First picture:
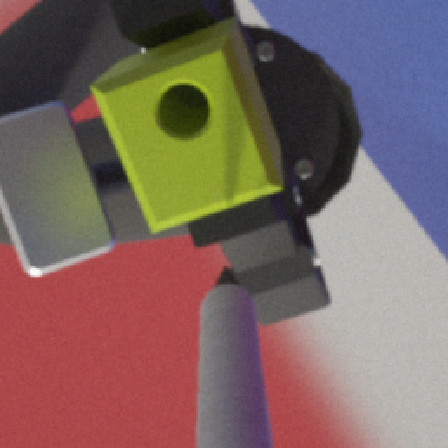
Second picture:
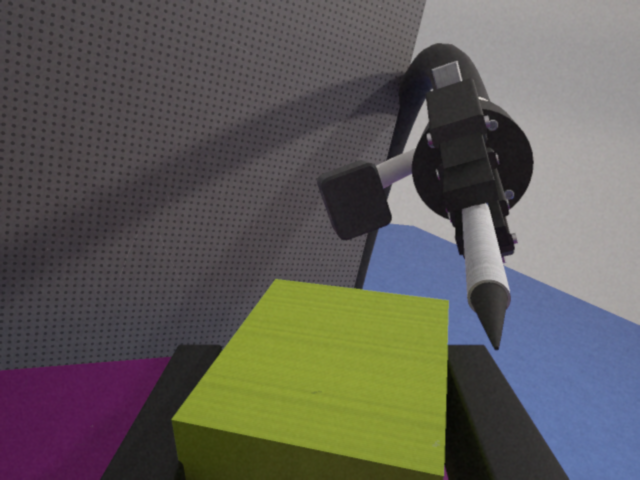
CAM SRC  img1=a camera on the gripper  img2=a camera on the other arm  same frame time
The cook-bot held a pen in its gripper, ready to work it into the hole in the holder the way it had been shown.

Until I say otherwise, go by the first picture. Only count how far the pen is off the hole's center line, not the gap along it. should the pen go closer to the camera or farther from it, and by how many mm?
closer to the camera, 25.8 mm

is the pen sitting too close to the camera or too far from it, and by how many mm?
too far from the camera, 25.8 mm

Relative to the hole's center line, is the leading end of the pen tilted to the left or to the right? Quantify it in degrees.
3.0 degrees left

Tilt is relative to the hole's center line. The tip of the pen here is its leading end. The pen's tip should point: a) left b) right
b

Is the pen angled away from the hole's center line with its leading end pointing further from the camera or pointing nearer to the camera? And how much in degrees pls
1.9 degrees further

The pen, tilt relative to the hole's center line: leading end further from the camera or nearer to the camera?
Further
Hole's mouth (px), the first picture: (183, 110)
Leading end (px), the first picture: (225, 267)
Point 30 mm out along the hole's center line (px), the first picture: (165, 149)
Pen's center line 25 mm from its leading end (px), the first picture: (228, 322)
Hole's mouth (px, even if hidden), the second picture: (330, 348)
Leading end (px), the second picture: (496, 348)
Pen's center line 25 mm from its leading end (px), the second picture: (487, 288)
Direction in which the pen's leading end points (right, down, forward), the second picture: [-0.26, 0.33, -0.91]
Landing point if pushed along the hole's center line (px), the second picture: (498, 361)
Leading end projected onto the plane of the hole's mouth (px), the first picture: (226, 260)
